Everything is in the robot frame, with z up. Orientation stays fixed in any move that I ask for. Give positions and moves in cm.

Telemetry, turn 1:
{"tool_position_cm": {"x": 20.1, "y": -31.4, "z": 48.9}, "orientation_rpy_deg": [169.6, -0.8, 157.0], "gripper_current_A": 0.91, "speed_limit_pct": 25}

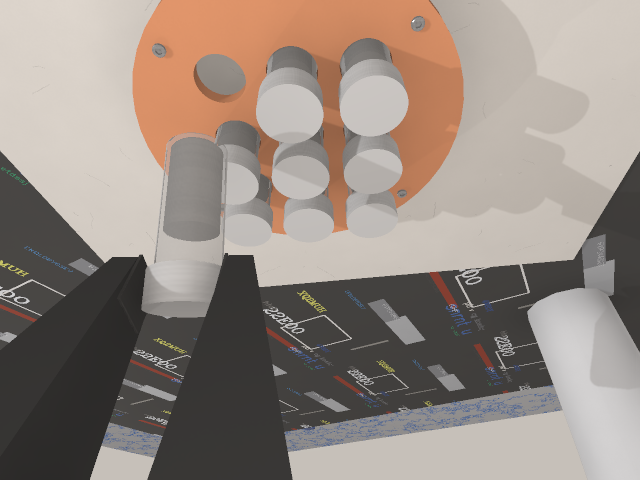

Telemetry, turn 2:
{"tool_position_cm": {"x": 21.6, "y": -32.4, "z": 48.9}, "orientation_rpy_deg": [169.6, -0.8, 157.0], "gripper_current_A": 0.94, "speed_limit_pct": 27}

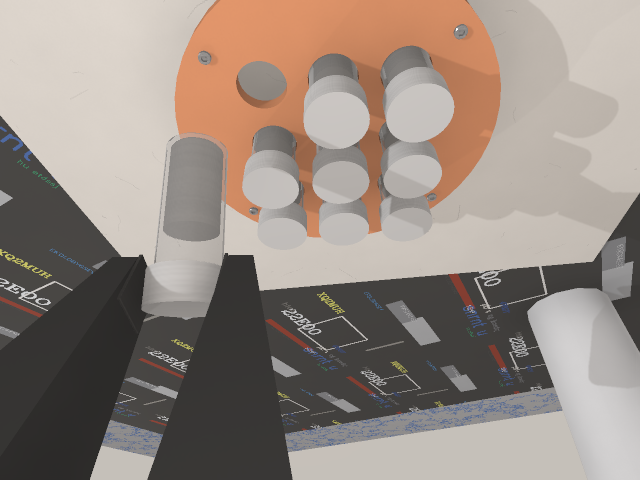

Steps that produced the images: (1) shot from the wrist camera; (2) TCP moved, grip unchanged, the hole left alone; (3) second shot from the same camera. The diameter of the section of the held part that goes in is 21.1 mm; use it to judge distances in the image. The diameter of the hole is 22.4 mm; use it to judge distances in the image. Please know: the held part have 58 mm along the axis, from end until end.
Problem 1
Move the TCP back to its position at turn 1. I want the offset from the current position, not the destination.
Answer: {"x": -1.5, "y": 1.0, "z": 0.0}
